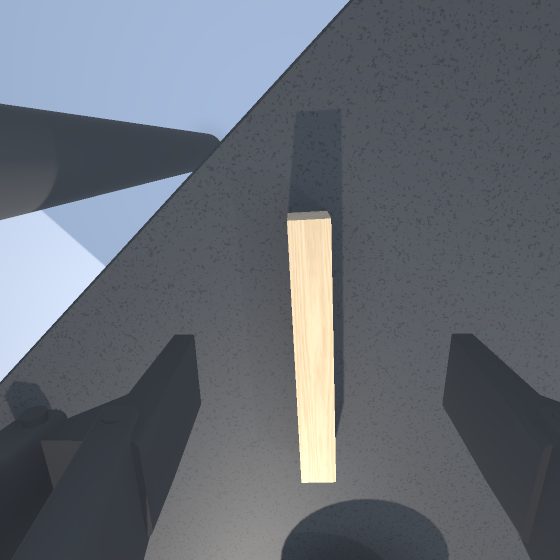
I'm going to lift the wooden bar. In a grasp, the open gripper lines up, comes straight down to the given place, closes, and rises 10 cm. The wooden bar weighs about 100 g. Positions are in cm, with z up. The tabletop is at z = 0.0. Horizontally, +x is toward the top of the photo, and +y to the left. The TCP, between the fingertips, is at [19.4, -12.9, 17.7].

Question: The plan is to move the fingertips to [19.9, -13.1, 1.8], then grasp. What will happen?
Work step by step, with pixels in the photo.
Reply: Open fingertips: [255, 235] and [361, 233]
Their height above the table: 1.8 cm
Way in: clear.
The fingers overlap it by 1.2 cm from their tips.
Width at the pads: 2.8 cm
Once gripped, the pads press on it head-on.
Weight: about 100 g
Center of mass: [313, 356], 9.3 cm horizontally from the middle of where it's gripped
The pads can hold that.
Answer: It's held firmly, and lifts cleanly.

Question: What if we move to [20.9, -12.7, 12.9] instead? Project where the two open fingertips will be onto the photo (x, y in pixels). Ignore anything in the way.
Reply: [218, 271] and [398, 270]

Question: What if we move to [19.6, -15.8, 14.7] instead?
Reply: [299, 322] and [500, 321]

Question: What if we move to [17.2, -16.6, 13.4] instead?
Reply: [317, 363] and [493, 363]

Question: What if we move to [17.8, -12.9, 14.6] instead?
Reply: [220, 364] and [409, 363]

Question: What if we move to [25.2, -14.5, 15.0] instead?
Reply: [259, 155] and [495, 150]
